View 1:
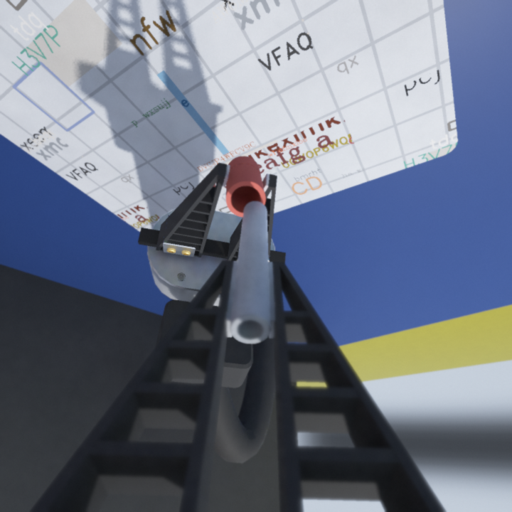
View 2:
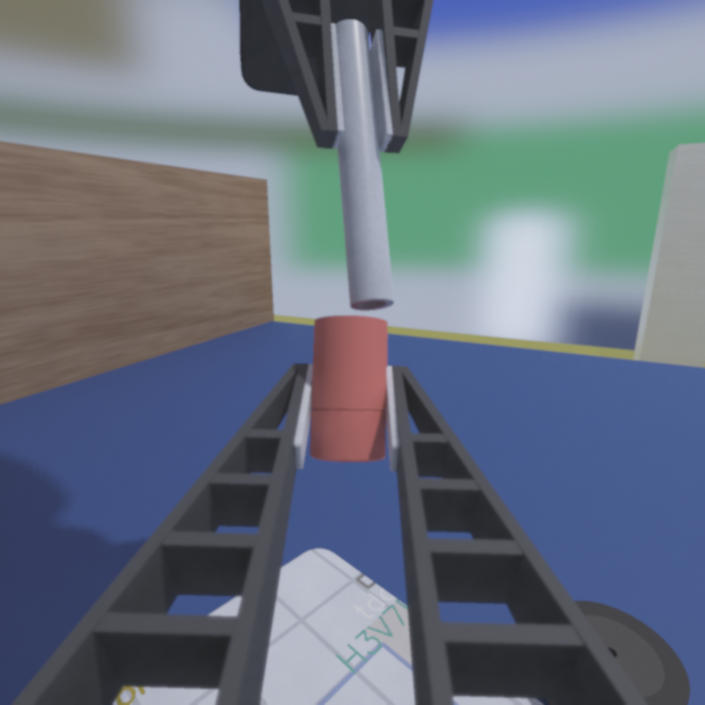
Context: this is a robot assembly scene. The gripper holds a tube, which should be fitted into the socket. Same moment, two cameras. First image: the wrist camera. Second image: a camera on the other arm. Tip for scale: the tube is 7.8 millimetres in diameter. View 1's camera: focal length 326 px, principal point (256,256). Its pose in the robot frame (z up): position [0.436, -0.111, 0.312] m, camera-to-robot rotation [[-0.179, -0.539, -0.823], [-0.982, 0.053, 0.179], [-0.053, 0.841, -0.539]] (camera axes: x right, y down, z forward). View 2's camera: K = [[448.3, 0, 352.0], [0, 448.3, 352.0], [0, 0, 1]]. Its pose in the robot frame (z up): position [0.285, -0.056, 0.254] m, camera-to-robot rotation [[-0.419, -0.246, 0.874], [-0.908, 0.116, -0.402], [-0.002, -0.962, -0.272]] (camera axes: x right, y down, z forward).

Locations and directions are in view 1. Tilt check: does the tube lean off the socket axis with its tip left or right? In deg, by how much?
4° right

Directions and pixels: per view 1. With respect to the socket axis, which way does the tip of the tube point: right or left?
right

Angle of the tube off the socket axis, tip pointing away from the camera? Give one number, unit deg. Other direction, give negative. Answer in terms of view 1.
5

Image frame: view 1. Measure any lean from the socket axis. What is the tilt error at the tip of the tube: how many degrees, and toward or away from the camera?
5° away from the camera

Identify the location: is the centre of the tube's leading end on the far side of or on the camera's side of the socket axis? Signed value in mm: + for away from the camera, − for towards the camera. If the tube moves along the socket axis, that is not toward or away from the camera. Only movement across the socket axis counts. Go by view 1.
3.5

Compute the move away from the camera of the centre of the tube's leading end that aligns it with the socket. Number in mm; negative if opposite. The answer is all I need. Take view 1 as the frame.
-3.5

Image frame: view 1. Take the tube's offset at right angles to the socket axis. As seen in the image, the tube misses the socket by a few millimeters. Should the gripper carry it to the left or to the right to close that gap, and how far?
To the left, 2.6 mm

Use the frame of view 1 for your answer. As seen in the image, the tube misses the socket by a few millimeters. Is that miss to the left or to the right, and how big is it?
To the right, 2.6 mm
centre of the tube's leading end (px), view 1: (255,212)
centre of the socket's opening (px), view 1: (245,199)
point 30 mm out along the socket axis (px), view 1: (251,252)
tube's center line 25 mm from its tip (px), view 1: (253,250)
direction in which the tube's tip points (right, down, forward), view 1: [0.02, -0.53, 0.85]
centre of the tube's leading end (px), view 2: (372,304)
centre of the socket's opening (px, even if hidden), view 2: (351,322)
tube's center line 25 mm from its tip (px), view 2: (360,174)
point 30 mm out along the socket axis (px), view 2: (355,164)
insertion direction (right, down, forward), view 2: [-0.02, 0.99, -0.11]
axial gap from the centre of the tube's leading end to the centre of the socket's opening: 2.8 mm
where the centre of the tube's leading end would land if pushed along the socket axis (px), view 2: (371,320)
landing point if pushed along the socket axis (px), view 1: (254,208)
